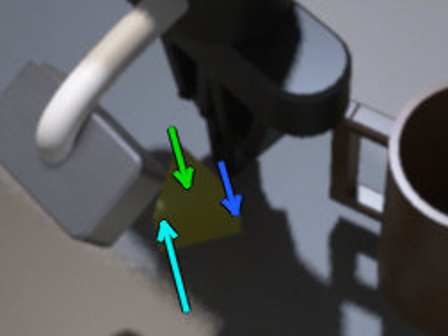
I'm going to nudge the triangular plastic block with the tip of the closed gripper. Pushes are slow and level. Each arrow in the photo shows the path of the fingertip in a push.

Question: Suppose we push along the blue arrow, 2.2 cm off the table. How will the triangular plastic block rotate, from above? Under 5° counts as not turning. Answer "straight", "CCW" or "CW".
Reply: CW
